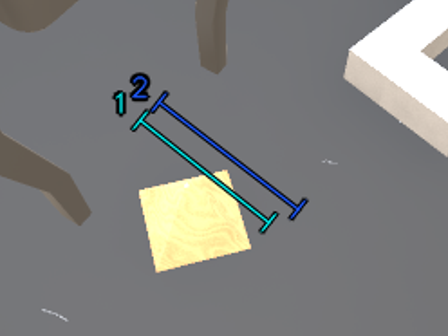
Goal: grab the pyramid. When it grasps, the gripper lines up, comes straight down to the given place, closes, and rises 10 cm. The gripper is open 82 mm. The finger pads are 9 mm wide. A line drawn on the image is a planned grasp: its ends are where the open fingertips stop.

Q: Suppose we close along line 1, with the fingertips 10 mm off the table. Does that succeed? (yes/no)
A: no
